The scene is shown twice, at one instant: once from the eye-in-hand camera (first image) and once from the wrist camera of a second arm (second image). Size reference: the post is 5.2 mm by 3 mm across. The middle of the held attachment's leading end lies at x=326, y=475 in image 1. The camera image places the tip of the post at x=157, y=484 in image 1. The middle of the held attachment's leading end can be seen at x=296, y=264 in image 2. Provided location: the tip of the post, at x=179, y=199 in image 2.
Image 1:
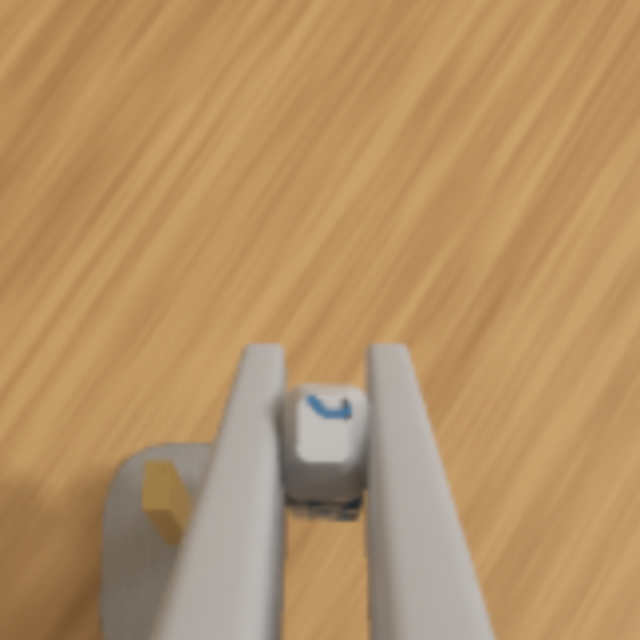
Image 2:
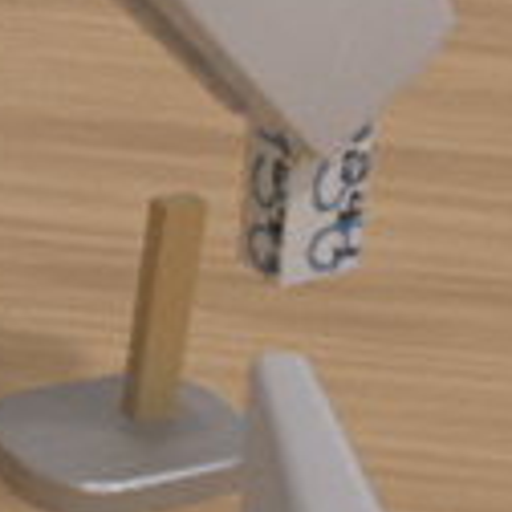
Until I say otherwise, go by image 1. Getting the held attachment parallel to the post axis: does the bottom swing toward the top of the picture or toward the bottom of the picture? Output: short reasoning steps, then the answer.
Bottom at x=326, y=475
30 mm back along its center line: x=325, y=446
If it were straight, that would be at x=324, y=408
The difference has a component of 37.6 px toward the bottom of the picture
At about 11.27 px/mm, that's 37.6 / 11.27 = 3.3 mm
Its upper end leans asin(3.3 / 30) = 6° that way, so its bottom points toward the top of the picture
Final answer: down
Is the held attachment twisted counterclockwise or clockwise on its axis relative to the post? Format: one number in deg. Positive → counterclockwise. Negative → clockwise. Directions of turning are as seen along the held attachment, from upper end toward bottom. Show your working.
Across its bottom, its midline runs from x=292, y=474 to x=360, y=476
Matched to the post, that would run from x=292, y=474 to x=360, y=475
So it's rolled about 1° clockwise
Final answer: -1
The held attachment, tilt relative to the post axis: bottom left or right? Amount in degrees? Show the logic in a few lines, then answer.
Bottom at x=326, y=475
30 mm back along its center line: x=325, y=446
If it were straight, that would be at x=324, y=408
The difference has a component of 0.2 px right
At about 11.49 px/mm, that's 0.2 / 11.49 = 0.0 mm
Its upper end leans asin(0.0 / 30) = 0° that way
Final answer: 0°
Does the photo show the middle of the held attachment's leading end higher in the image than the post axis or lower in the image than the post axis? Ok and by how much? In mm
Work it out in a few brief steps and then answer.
Bottom at x=326, y=475, post at x=157, y=484
Gap along the axis ≈ 0.7 mm
Pushed straight on, it lands at x=326, y=476
Its miss has a component of 7.2 px toward the top of the picture
Scale that way ≈ 9.36 px/mm
Offset = 7.2 / 9.36 = 0.8 mm
Final answer: 0.8 mm higher
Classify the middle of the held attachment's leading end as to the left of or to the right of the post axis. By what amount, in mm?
18.0 mm right
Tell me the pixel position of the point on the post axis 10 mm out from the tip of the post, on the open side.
x=146, y=465
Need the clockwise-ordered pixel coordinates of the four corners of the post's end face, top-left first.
x=144, y=459, x=172, y=460, x=169, y=509, x=141, y=508
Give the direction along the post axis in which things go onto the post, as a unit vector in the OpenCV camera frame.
[0.02, 0.33, 0.94]
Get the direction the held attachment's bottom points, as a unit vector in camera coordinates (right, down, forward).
[0.02, 0.22, 0.98]
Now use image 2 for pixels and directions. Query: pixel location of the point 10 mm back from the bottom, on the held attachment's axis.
x=304, y=169
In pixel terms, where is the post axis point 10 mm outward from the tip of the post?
x=193, y=107
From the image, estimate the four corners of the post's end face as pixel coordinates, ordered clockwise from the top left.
x=150, y=196, x=192, y=191, x=208, y=202, x=167, y=208
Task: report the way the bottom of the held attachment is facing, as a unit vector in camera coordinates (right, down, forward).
[-0.01, 0.89, 0.46]
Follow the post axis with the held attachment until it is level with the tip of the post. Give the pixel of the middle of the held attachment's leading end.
x=295, y=270
